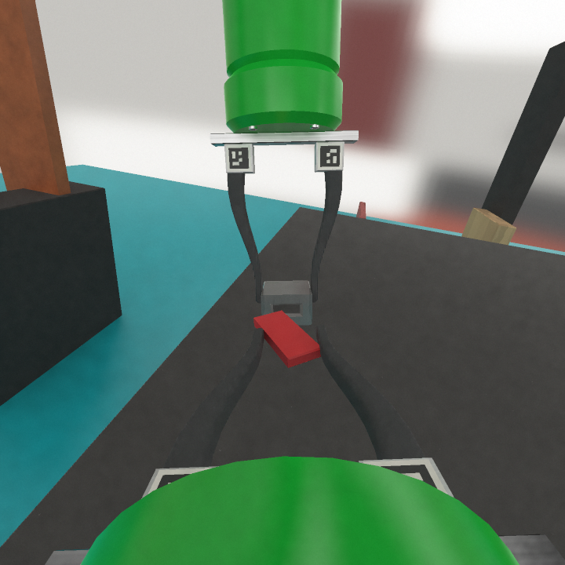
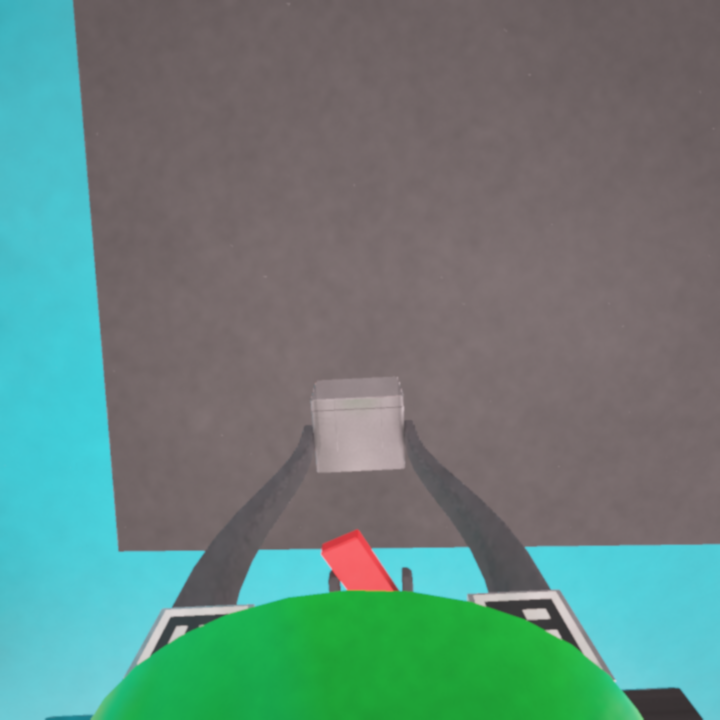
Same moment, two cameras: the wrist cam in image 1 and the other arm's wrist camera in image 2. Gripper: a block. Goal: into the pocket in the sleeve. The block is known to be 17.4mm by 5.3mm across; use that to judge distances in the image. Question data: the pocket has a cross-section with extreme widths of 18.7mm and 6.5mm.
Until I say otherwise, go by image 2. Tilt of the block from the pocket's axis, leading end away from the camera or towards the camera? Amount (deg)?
towards, 1°
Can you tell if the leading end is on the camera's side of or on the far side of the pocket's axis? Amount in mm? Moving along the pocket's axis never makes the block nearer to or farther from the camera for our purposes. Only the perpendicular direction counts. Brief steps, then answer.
Image 2: leading end at (338, 540), pocket at (360, 455)
Image 1: leading end at (267, 317), pocket at (286, 310)
Let g be the gap along the axis, d the offset away from image 2's camera, and s the offset to the right in image 2
s ≈ -11.3 mm
In image 2 it looks 33.9 mm out along the axis: 0.87 g - 0.5 d - 0.02 s = 33.9
In image 1 it looks 4.2 mm out along the axis: 0.4 g + 0.91 d + 0.04 s = 4.2
Solving: g = 33.2 mm, d = -9.5 mm
=> camera's side, 9.5 mm
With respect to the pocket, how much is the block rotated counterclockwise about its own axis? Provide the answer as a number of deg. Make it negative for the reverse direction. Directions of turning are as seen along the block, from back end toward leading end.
3
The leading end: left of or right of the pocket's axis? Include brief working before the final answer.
Leading end at (338, 540), pocket at (360, 455)
Gap along the axis ≈ 33.3 mm
Pushed straight in, it lands at (333, 470)
Its miss has a component of 27.9 px left
Scale that way ≈ 2.46 px/mm
Offset = 27.9 / 2.46 = 11.3 mm
=> left
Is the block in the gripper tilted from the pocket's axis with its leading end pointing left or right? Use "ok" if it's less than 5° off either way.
left
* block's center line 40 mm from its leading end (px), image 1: (301, 353)
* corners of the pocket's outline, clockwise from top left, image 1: (273, 306), (300, 305), (300, 314), (273, 314)
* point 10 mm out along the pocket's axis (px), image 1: (286, 316)
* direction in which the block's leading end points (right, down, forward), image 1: [-0.43, -0.31, 0.85]
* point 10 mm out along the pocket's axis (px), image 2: (361, 476)
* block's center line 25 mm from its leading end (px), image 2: (367, 580)
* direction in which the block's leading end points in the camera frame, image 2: [-0.48, -0.83, -0.28]
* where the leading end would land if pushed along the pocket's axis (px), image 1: (270, 296)
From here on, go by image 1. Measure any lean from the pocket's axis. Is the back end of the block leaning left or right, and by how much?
Right, 26°
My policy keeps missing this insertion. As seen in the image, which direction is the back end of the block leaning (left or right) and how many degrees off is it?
Right, 26 degrees
